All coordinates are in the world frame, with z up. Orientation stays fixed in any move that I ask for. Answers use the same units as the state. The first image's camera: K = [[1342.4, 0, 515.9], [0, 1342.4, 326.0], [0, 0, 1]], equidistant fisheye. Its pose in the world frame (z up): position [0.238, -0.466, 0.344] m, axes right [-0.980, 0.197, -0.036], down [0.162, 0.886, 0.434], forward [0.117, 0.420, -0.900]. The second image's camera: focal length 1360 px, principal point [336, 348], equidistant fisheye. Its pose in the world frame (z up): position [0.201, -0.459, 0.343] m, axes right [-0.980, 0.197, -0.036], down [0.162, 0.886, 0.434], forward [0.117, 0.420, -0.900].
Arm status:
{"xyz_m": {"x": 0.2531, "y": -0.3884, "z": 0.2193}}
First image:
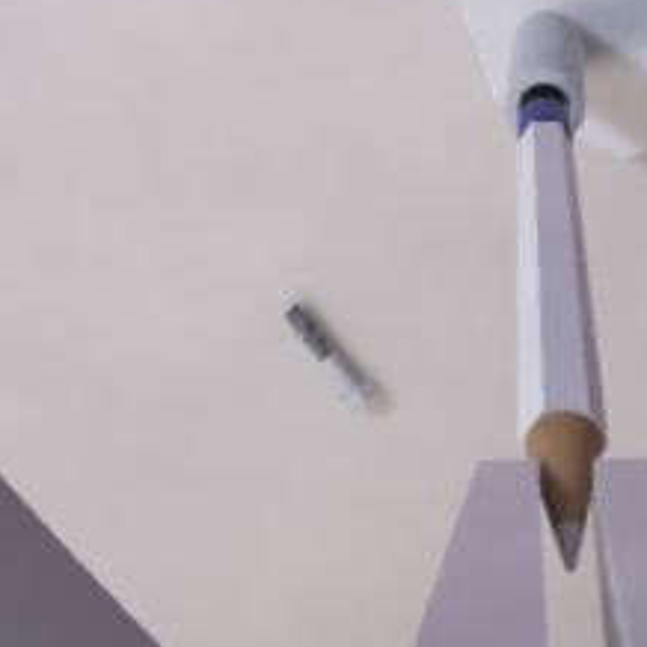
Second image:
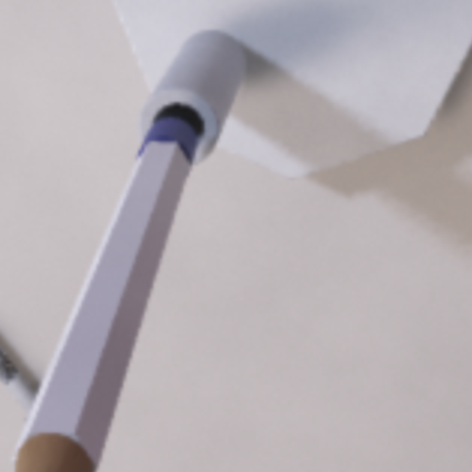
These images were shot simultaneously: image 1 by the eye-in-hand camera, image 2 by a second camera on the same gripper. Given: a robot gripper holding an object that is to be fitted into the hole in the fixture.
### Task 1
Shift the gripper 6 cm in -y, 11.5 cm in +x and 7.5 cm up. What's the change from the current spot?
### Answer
{"x": 0.1150, "y": -0.0600, "z": 0.0750}

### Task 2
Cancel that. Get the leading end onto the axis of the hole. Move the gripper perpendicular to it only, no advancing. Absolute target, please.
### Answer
{"x": 0.2531, "y": -0.3884, "z": 0.2193}
